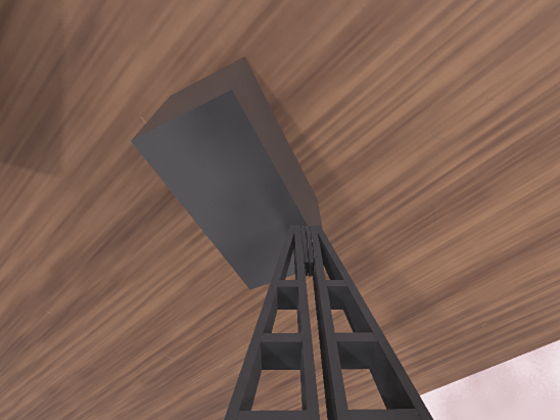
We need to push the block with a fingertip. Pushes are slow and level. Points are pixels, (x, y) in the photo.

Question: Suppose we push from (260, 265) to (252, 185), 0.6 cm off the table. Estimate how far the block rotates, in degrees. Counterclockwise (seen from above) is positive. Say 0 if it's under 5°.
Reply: 0
